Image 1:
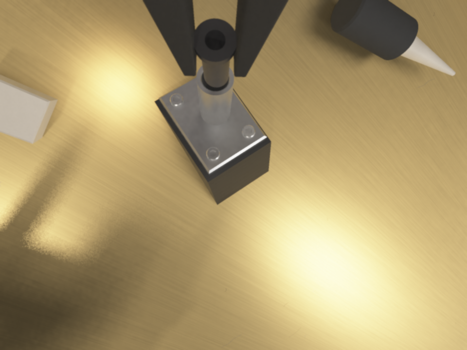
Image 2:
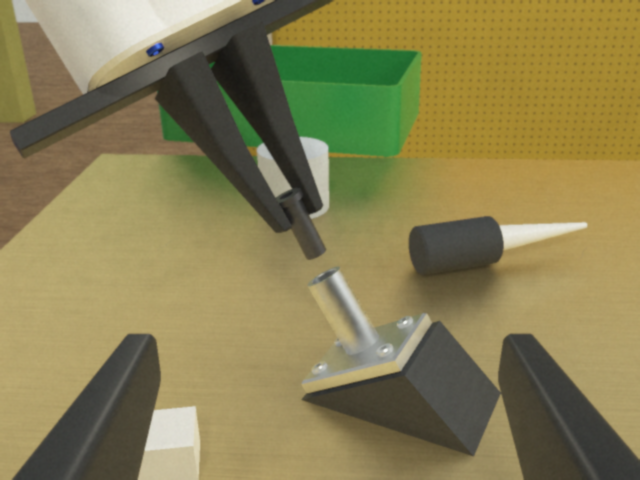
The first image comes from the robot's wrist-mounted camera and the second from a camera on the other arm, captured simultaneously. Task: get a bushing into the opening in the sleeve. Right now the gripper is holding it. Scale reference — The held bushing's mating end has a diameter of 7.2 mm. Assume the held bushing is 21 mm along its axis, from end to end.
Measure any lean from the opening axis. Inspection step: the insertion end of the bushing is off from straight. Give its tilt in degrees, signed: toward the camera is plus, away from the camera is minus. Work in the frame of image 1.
-10°
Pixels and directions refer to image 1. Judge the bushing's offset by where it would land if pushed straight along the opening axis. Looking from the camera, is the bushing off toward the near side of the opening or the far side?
Near side
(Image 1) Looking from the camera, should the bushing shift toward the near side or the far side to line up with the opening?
Far side
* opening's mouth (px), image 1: (215, 77)
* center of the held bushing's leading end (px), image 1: (216, 75)
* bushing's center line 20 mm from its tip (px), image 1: (215, 42)
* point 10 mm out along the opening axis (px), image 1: (215, 59)
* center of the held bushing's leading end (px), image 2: (316, 253)
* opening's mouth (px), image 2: (323, 276)
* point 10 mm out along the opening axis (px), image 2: (308, 249)
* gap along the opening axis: 8.3 mm
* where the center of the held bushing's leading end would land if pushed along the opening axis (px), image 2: (329, 276)
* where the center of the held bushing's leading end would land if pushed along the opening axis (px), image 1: (216, 88)
